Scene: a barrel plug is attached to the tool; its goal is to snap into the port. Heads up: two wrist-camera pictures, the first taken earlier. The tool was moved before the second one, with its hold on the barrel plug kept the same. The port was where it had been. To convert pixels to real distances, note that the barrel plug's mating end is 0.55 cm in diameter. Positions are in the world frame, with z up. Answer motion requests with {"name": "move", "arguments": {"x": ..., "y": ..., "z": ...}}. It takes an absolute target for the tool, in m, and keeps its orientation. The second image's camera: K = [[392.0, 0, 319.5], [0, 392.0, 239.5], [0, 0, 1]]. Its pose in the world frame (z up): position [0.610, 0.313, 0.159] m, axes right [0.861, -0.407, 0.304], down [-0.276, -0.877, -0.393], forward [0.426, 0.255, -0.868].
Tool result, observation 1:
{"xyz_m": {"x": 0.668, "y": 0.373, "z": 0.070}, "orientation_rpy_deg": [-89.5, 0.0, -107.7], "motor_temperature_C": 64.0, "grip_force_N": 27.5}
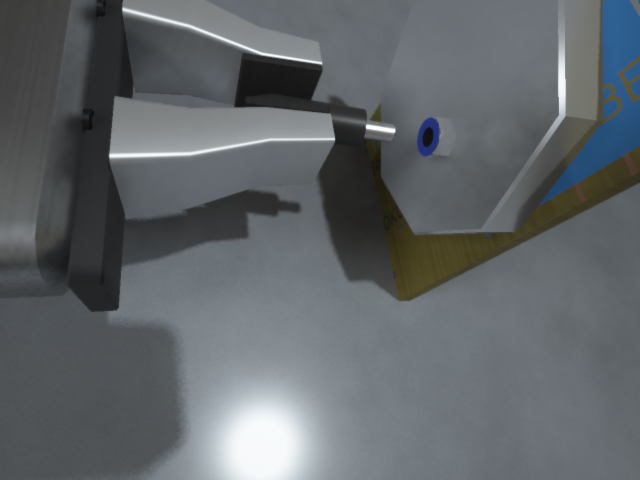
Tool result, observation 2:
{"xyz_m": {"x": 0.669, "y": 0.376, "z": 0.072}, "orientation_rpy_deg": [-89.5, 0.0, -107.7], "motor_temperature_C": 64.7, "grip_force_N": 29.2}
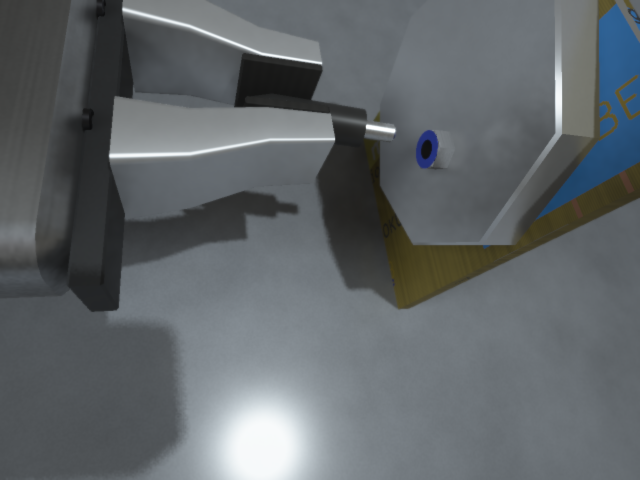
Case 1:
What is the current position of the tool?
{"x": 0.669, "y": 0.376, "z": 0.072}

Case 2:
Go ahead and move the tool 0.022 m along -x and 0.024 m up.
{"name": "move", "arguments": {"x": 0.647, "y": 0.376, "z": 0.096}}

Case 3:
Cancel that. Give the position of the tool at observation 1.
{"x": 0.668, "y": 0.373, "z": 0.070}
